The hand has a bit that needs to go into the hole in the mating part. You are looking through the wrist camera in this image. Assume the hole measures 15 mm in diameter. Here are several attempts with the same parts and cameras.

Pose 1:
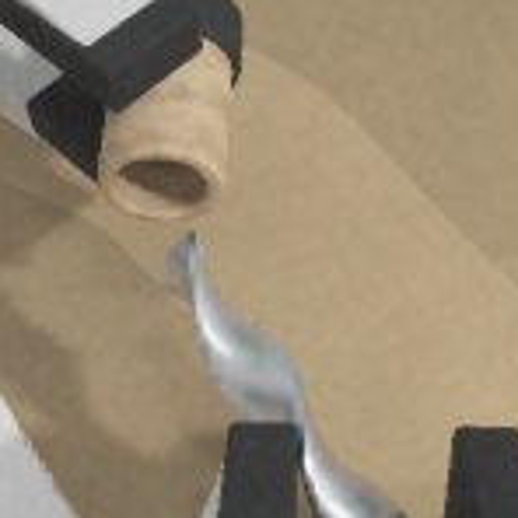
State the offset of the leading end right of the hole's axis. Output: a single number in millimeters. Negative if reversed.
3.5
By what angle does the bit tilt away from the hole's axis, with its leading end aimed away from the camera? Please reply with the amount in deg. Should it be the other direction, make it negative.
6
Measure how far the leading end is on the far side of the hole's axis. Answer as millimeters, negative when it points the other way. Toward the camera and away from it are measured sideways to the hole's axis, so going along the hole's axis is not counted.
4.8
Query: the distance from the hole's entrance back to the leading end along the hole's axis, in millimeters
9.5

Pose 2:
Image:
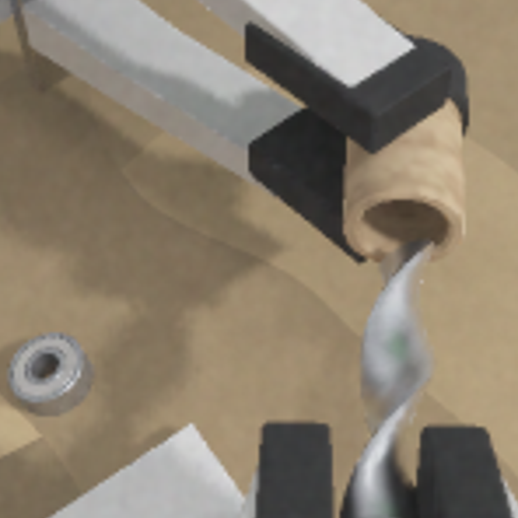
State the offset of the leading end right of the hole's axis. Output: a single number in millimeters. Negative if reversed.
0.6
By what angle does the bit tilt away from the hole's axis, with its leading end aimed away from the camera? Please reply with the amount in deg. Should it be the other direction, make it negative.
7
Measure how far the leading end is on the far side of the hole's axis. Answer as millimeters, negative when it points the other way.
4.3
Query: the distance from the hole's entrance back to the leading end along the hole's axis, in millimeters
2.1

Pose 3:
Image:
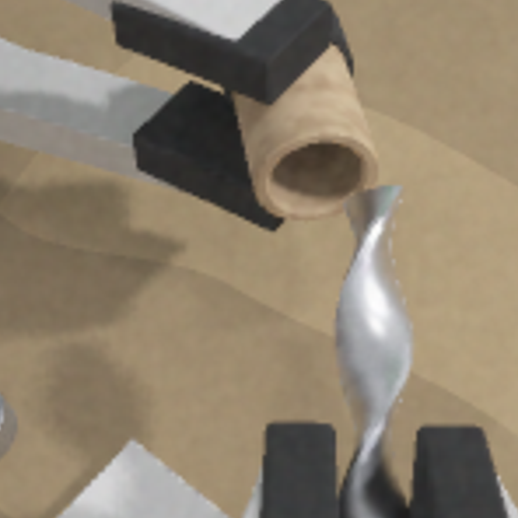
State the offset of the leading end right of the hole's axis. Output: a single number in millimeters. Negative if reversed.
7.6
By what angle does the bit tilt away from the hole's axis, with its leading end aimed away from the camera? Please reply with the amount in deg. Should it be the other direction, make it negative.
-17
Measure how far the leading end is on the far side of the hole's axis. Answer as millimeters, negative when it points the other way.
-1.1
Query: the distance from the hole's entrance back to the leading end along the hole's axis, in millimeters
7.6

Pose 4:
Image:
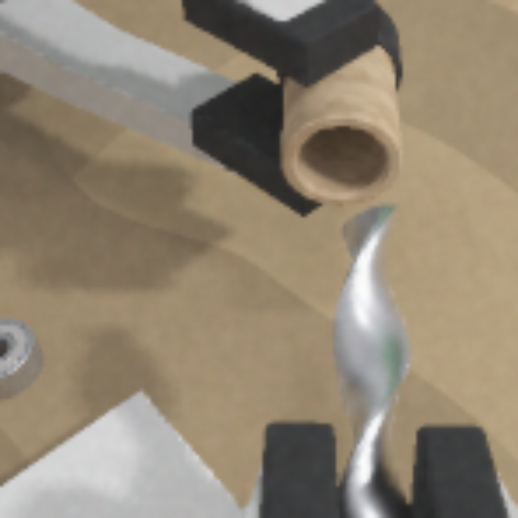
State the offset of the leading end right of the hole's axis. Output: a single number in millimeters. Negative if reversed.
4.2
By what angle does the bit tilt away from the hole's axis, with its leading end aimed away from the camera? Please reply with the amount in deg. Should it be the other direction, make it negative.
-13
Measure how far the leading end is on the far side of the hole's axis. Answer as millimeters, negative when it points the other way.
0.7
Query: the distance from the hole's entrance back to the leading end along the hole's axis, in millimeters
13.4
